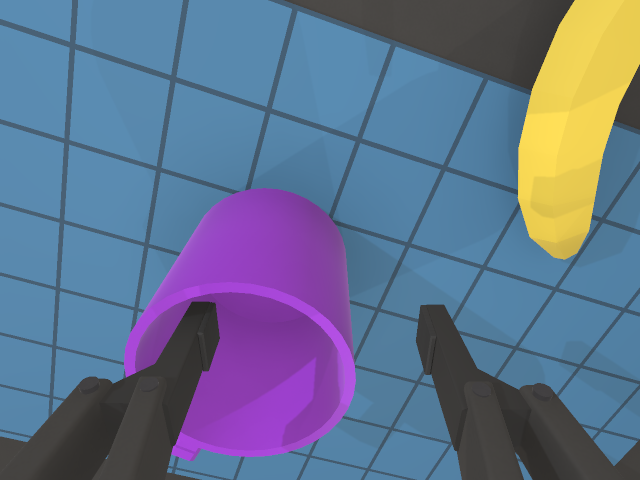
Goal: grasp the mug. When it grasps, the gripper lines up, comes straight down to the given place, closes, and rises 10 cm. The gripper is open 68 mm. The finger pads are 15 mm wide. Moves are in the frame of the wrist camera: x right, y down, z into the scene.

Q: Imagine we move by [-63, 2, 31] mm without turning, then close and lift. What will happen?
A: It's held firmly, and lifts cleanly.

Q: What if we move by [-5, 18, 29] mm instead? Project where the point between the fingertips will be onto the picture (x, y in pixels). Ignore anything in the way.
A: [304, 351]

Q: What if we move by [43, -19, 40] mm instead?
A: [417, 259]
